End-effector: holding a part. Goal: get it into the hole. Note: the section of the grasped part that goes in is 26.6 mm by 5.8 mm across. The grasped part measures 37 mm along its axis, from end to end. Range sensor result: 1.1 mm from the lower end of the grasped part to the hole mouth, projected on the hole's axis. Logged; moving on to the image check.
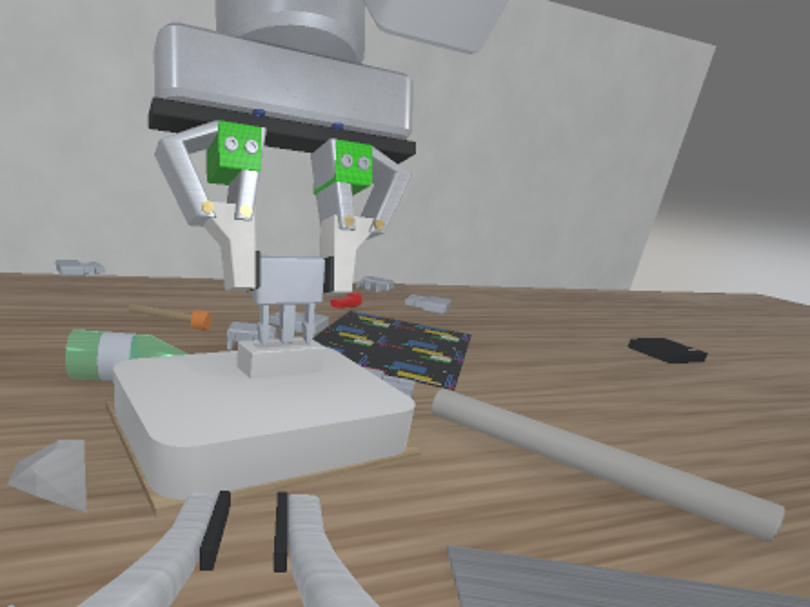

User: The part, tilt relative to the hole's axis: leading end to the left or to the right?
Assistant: Right
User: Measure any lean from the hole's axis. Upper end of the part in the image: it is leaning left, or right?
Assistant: left
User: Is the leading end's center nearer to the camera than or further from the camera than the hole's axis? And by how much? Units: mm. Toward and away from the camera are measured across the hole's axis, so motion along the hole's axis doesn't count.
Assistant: Can't tell exactly from this view: somewhere between 2.0 mm nearer and 10.0 mm further. I'd look again from closer, or from another side.
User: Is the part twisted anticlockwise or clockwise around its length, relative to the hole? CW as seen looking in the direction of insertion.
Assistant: Clockwise
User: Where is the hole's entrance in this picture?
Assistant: [282, 344]
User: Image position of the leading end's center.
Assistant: [285, 341]
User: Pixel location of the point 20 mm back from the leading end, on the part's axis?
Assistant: [288, 297]
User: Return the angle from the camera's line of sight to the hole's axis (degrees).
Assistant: 71
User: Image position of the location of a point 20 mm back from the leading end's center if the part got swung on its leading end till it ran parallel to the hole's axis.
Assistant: [289, 297]
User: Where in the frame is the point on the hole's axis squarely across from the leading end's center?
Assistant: [282, 341]
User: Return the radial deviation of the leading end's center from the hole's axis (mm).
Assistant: 1.8
